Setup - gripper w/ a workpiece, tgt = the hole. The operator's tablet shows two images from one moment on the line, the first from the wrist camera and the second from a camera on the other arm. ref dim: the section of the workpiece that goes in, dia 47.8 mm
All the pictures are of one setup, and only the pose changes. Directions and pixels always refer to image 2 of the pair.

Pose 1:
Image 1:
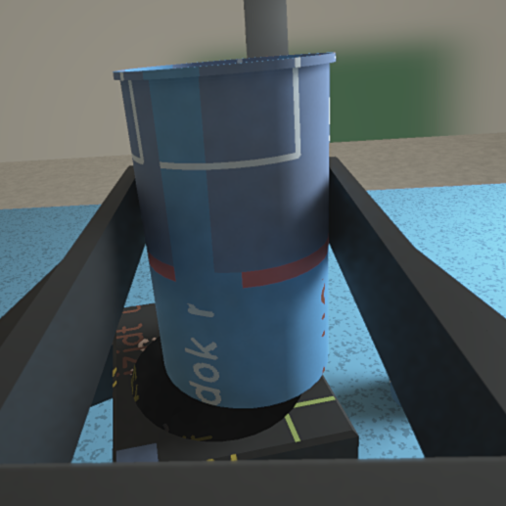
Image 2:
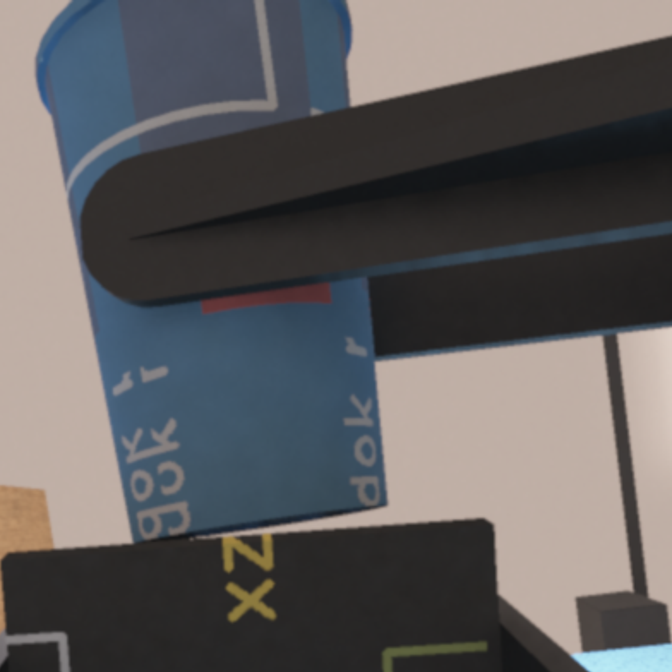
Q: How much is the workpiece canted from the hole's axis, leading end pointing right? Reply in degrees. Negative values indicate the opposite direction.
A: 4
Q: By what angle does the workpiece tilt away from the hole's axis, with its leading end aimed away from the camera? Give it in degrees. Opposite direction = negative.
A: 1
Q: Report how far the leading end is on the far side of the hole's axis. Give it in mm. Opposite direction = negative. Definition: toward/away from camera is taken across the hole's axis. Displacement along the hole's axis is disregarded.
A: 8.9
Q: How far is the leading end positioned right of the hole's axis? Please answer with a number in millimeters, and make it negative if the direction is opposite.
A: -2.5

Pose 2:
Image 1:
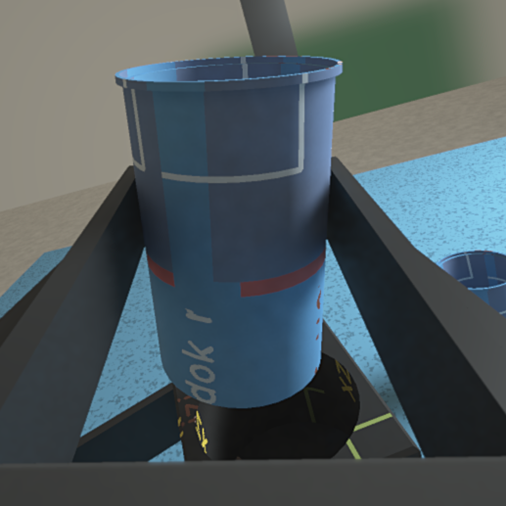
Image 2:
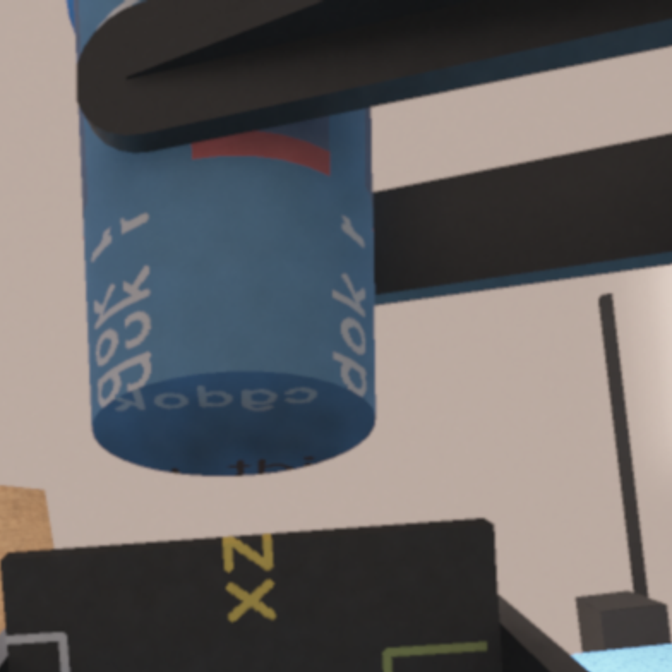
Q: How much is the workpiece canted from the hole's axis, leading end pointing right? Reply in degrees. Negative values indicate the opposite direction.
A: -2
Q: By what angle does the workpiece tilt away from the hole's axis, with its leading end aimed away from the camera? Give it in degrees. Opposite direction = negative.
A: -12
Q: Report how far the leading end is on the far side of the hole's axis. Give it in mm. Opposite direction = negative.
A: -5.2
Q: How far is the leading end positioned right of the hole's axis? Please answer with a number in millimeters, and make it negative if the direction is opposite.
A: -5.8

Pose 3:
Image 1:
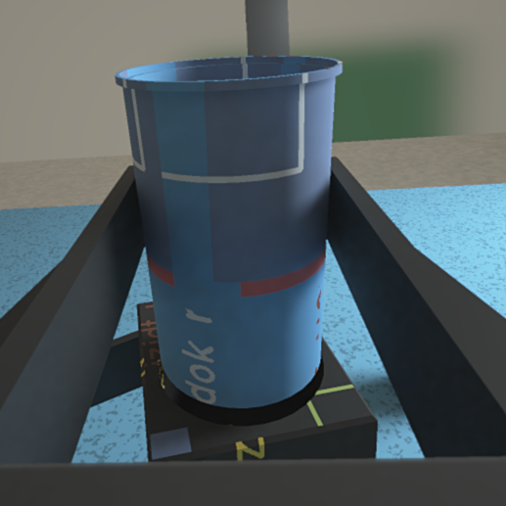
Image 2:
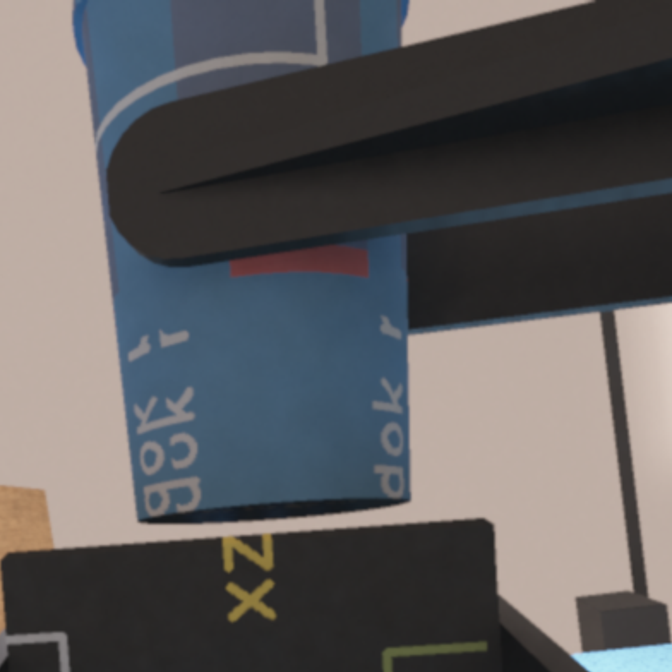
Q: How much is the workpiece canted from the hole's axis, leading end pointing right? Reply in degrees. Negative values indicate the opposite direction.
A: 0
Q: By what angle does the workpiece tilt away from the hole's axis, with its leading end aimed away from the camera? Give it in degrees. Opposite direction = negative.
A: 0
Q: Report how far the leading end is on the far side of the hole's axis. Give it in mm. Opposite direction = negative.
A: 0.0
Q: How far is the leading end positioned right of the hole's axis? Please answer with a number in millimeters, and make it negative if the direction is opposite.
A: 0.0
